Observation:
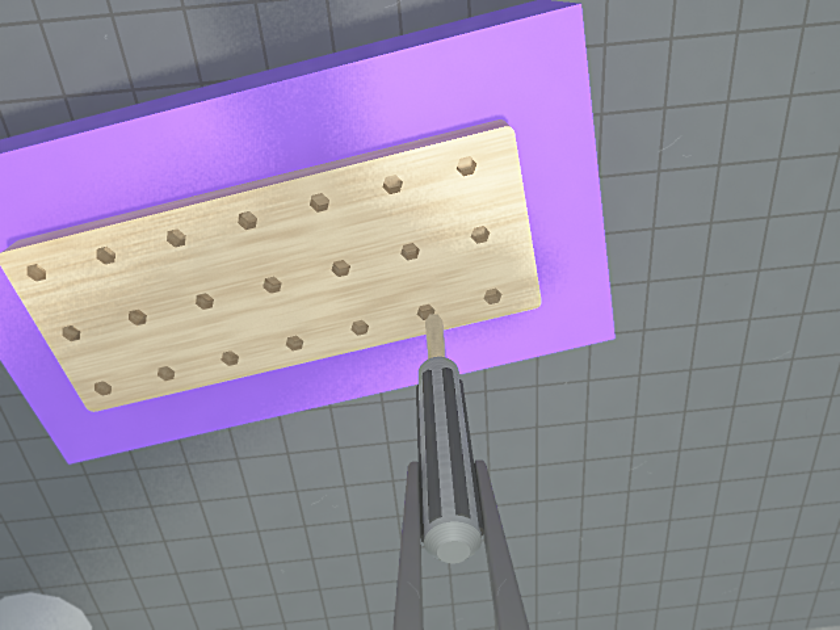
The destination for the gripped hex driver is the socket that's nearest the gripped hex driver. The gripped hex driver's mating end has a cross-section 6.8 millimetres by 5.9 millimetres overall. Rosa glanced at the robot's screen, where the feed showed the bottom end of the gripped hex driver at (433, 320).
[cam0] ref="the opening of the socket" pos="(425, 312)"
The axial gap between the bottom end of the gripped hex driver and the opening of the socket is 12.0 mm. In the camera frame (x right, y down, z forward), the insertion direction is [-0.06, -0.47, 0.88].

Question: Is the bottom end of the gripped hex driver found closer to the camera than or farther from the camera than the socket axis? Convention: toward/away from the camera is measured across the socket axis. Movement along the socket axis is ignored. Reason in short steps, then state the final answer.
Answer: Tip at (433, 320), socket at (425, 312)
Gap along the axis ≈ 12.0 mm
Pushed straight in, it lands at (431, 306)
Its miss has a component of 4.8 px closer to the camera
Scale that way ≈ 2.21 px/mm
Offset = 4.8 / 2.21 = 2.2 mm
=> Closer
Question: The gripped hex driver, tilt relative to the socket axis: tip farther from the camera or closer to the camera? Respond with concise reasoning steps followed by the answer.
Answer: If it were straight, the gripped hex driver would be seen about 29° from end-on
It's seen about 31° from end-on
Its rear end leans 31 - 29 = 2° farther from the camera, so its tip points closer to the camera
=> Closer
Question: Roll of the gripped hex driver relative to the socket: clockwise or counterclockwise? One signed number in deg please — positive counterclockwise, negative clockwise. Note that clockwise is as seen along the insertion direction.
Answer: -12
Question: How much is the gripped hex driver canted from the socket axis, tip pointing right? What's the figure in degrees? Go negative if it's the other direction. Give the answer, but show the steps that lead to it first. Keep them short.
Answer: Tip at (433, 320)
50 mm back along its center line: (440, 401)
If it were straight, that would be at (446, 395)
The difference has a component of 6.3 px left
At about 3.18 px/mm, that's 6.3 / 3.18 = 2.0 mm
Its rear end leans asin(2.0 / 50) = 2° that way, so its tip points right
=> 2
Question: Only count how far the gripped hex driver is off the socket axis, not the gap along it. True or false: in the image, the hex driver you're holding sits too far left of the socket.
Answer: False
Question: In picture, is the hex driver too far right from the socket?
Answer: Yes
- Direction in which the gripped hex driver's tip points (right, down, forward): [-0.03, -0.50, 0.86]
